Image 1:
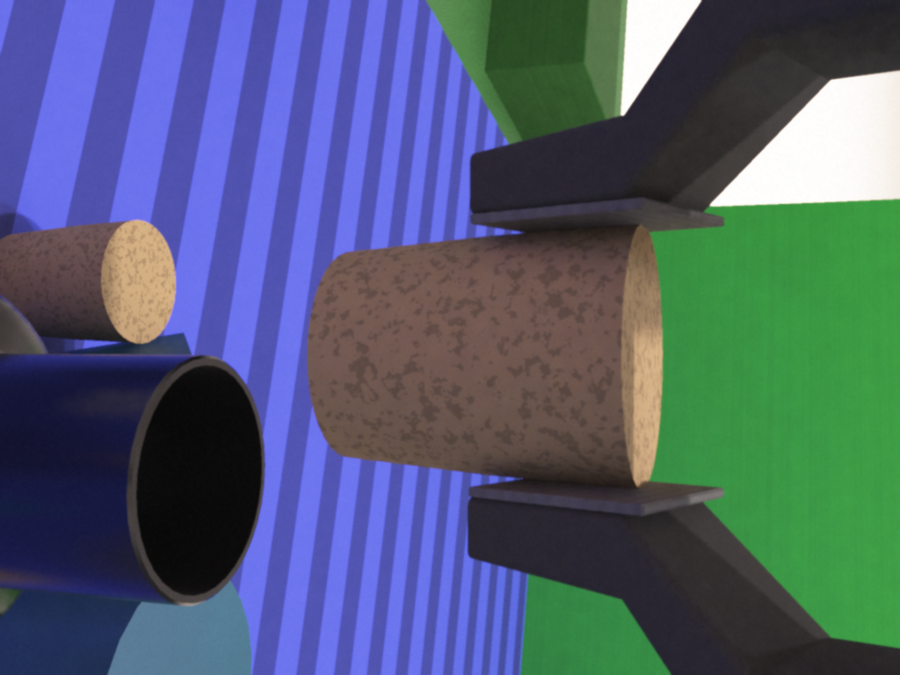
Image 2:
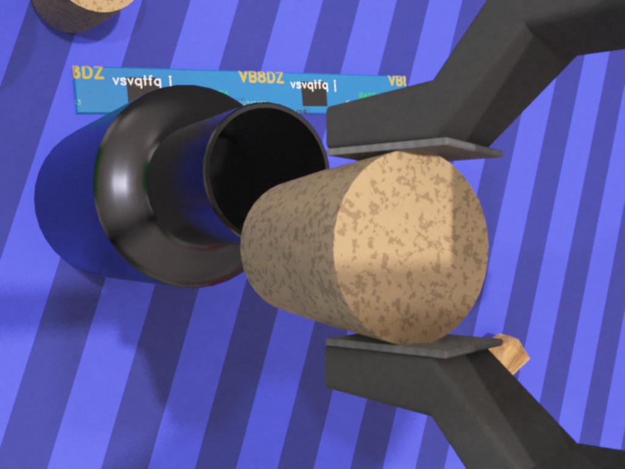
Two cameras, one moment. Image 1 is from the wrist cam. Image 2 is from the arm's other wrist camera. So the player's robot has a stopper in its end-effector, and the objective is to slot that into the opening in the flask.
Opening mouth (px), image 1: (205, 479)
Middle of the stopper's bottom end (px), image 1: (353, 354)
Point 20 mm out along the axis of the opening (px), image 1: (335, 485)
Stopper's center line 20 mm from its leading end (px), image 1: (493, 355)
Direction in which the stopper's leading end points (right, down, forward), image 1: [-0.95, 0.00, 0.32]
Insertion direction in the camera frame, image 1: [-0.95, 0.00, 0.33]
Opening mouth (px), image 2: (270, 173)
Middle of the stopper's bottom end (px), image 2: (299, 246)
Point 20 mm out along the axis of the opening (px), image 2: (313, 166)
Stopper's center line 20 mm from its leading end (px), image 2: (351, 246)
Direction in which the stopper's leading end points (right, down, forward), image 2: [-0.51, 0.01, 0.86]
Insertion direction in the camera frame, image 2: [-0.52, 0.01, 0.85]
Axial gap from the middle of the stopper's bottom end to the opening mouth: 20.8 mm
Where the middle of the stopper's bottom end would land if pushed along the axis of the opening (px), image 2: (256, 246)
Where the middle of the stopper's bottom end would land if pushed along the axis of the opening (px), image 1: (220, 353)

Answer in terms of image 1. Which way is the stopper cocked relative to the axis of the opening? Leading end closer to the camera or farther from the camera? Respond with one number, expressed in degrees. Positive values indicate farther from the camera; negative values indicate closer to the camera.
0

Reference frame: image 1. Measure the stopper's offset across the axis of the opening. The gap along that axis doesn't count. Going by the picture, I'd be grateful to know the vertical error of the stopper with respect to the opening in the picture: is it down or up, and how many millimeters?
Up, 17.8 mm

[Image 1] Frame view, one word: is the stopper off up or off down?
up

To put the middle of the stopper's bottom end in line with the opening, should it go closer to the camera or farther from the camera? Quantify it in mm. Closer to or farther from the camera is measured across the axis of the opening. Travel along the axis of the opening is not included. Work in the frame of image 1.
2.5 mm closer

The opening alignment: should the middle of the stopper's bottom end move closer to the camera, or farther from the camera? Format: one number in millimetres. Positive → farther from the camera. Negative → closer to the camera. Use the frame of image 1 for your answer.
-2.5

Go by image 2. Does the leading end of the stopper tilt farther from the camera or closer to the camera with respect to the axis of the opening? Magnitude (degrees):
0 degrees
